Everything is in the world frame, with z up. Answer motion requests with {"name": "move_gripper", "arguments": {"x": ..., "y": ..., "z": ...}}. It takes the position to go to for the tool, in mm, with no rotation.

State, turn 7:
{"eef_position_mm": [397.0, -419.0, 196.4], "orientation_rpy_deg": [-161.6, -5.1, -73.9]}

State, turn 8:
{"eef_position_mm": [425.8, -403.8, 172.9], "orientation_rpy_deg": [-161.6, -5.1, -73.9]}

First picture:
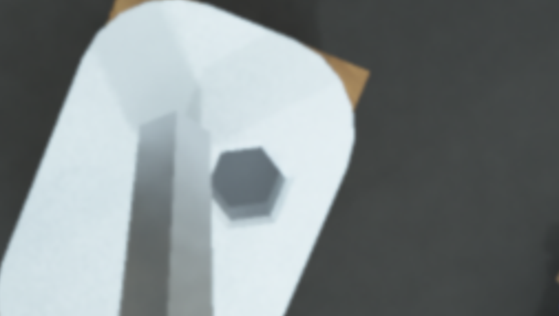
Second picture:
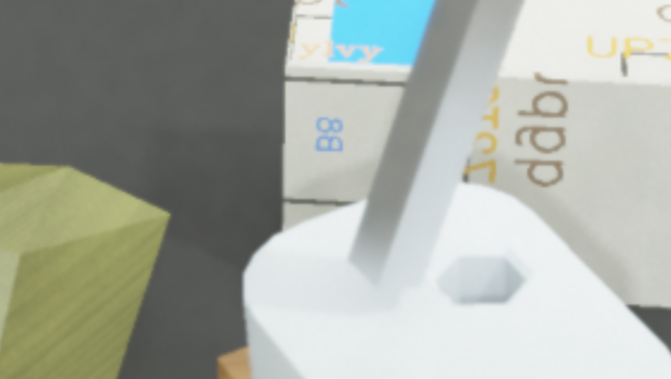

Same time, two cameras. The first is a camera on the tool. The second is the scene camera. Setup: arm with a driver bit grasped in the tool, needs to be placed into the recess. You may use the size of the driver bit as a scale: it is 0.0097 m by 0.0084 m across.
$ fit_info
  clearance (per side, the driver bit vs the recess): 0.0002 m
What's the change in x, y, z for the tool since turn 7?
[28.8, 15.2, -23.5]
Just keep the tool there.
{"name": "move_gripper", "arguments": {"x": 425.8, "y": -403.8, "z": 172.9}}
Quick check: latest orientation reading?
[-161.6, -5.1, -73.9]
